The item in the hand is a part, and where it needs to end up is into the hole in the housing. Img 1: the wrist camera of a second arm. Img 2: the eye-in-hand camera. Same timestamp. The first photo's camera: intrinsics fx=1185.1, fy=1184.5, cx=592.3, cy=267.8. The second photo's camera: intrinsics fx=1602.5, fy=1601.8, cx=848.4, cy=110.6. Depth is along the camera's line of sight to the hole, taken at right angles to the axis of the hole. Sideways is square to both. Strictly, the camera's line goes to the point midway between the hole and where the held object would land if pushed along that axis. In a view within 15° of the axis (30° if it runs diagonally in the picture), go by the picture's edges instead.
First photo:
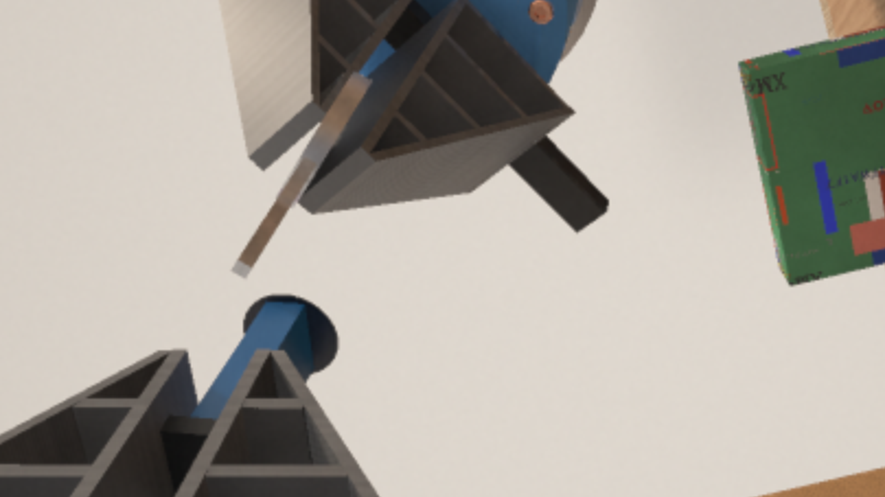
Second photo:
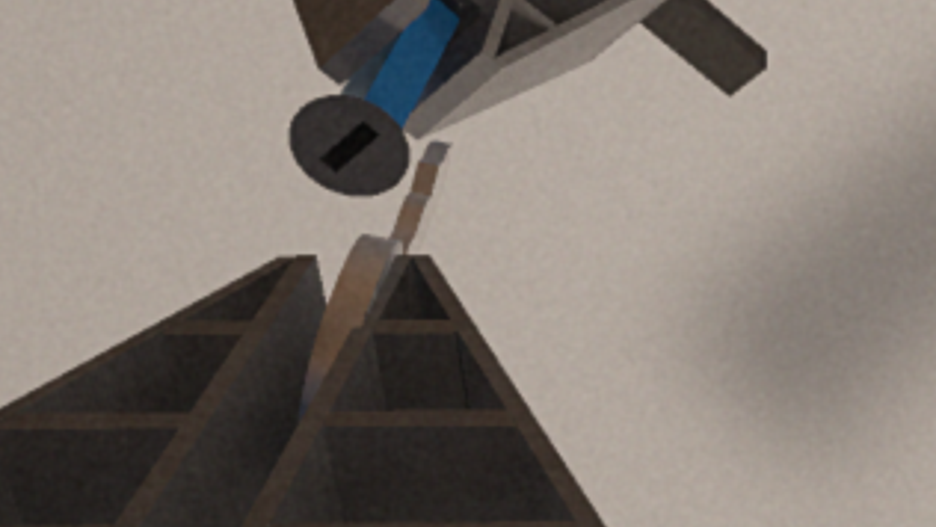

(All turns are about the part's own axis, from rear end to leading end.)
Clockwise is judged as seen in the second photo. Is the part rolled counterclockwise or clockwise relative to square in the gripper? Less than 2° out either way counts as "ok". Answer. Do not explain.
clockwise

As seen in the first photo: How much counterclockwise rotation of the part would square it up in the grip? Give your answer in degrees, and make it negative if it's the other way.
-14.5

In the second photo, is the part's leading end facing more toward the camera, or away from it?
away
